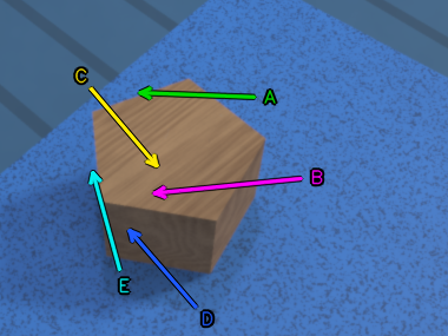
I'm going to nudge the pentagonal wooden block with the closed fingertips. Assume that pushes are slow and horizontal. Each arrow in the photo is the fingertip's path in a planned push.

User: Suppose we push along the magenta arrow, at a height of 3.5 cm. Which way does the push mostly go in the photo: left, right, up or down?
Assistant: left

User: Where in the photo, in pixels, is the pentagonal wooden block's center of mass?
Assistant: (171, 177)

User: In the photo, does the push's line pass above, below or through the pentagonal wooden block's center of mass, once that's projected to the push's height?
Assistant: Below it

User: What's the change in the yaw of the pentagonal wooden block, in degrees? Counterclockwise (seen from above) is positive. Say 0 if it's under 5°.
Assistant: -35
